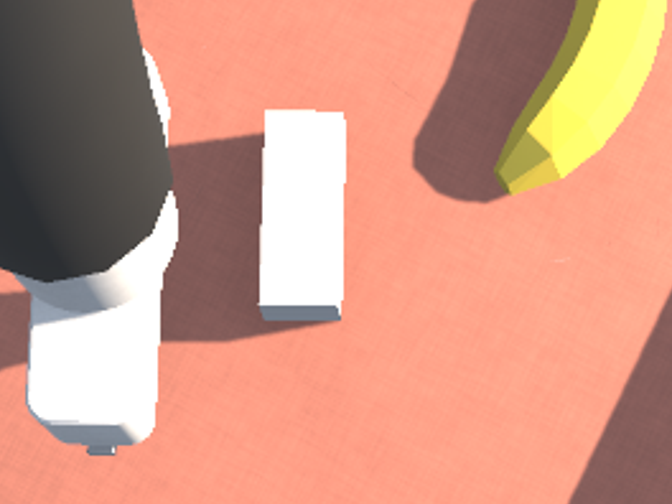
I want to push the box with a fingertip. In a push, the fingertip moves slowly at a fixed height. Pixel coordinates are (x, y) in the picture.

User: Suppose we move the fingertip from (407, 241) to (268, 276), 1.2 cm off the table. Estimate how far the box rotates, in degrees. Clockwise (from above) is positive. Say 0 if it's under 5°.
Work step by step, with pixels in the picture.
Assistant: In the picture, it goes mostly left.
The center of mass is at (303, 216).
The push's line passes below the center of mass.
Pushing left, below the center of mass, turns it clockwise.
Answer: 40
